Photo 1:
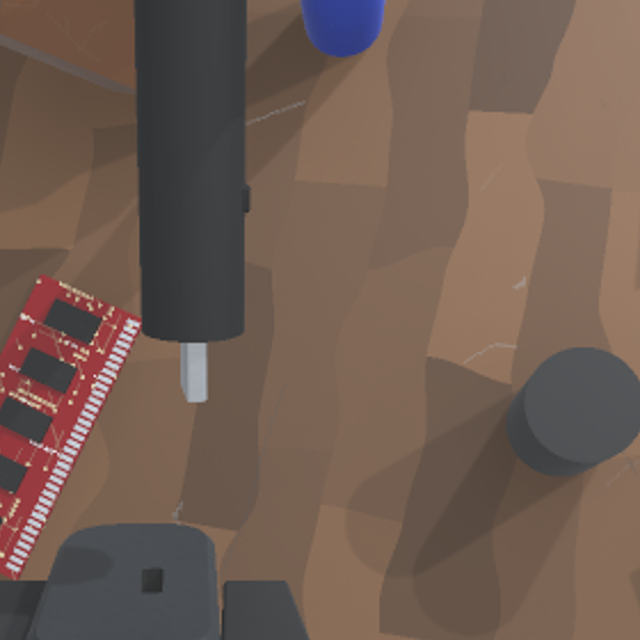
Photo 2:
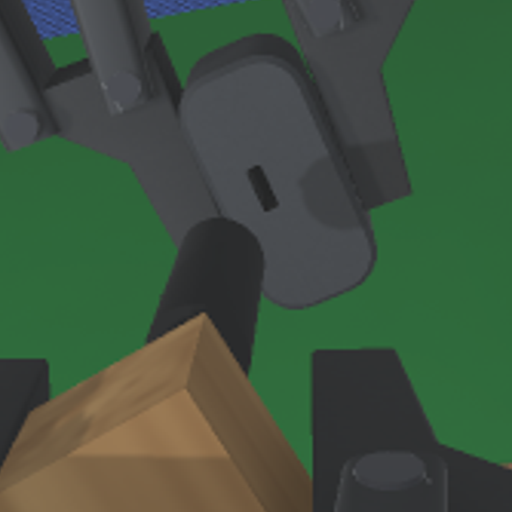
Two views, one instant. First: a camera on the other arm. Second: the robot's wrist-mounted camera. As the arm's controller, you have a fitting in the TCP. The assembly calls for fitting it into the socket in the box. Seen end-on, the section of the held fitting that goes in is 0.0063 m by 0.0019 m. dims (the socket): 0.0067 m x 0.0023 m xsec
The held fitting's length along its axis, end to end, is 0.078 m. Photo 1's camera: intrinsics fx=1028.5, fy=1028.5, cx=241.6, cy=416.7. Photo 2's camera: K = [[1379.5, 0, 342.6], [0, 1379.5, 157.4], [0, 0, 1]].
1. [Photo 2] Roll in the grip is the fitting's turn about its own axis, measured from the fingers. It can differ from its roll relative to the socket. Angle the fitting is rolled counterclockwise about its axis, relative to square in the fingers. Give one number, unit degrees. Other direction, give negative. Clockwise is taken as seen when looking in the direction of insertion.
29
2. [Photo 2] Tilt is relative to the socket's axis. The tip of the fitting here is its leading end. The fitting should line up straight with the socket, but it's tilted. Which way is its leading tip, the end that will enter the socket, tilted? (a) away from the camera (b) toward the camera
a
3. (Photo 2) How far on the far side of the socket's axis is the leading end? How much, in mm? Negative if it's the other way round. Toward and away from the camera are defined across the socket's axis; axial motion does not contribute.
1.5
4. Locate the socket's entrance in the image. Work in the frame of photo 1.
[152, 580]
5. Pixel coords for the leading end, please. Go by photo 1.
[193, 393]
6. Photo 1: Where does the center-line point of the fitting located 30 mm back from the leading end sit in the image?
[190, 76]
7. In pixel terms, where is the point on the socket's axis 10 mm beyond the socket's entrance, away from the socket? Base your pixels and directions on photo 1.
[150, 488]
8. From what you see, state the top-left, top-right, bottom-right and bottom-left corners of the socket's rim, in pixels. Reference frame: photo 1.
[142, 568], [163, 568], [162, 592], [139, 593]
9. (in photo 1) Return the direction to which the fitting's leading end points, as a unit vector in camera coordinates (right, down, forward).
[-0.01, 0.95, 0.30]
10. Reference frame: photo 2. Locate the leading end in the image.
[225, 245]
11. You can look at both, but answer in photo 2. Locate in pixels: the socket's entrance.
[262, 188]
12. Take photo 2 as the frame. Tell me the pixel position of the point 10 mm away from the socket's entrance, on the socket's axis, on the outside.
[261, 211]
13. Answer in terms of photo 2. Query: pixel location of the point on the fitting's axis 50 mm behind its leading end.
[187, 398]
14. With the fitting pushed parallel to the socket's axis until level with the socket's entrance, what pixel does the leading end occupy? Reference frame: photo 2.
[230, 197]
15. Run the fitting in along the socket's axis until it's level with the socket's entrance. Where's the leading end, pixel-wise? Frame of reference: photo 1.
[195, 581]
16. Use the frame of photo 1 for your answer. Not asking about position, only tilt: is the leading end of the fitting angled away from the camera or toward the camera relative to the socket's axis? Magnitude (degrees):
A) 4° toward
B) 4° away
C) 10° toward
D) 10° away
B
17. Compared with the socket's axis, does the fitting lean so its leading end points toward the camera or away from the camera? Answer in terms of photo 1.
Away
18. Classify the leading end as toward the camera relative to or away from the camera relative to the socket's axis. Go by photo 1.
Toward
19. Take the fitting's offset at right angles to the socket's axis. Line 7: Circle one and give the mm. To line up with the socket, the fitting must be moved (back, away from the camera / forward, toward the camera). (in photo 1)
Back, away from the camera, 0.8 mm
